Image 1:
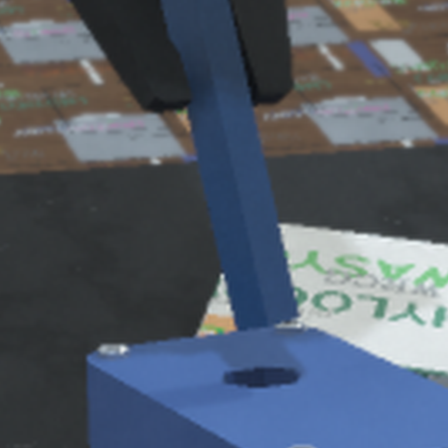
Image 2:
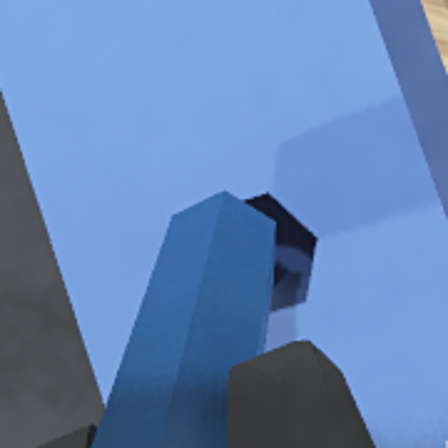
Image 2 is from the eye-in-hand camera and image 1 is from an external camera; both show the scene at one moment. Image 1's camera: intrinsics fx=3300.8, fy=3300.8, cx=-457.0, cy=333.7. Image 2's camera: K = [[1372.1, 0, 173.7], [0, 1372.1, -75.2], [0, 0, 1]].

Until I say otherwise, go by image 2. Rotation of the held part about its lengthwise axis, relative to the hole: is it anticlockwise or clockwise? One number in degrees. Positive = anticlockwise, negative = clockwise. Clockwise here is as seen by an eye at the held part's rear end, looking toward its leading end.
7.1
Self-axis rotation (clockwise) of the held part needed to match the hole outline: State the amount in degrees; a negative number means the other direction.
7.1
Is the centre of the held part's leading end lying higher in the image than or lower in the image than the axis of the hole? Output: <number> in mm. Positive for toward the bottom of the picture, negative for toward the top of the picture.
-3.4
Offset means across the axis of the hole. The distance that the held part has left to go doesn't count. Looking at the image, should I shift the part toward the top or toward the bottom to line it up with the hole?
Shift it toward the bottom of the image.
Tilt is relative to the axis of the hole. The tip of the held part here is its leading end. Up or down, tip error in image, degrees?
Up 8.0°
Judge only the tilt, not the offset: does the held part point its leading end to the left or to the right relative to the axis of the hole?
Left
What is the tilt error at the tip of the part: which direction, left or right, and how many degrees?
Left, 10.3°
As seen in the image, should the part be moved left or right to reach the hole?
Right
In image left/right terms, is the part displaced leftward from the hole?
Yes
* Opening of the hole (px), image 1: [260, 376]
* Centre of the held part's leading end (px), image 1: [267, 322]
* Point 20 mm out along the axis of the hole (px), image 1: [258, 264]
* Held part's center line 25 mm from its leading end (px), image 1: [235, 181]
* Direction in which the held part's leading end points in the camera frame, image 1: [0.24, 0.97, 0.08]
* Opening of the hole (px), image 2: [256, 256]
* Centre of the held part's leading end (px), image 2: [222, 247]
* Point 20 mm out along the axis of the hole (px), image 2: [207, 304]
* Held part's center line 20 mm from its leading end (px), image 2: [203, 330]
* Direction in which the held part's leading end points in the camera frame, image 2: [0.12, -0.15, 0.98]
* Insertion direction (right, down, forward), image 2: [0.30, -0.01, 0.95]
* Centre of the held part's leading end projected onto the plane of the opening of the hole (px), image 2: [247, 225]
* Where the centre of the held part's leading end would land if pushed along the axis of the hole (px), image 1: [268, 381]
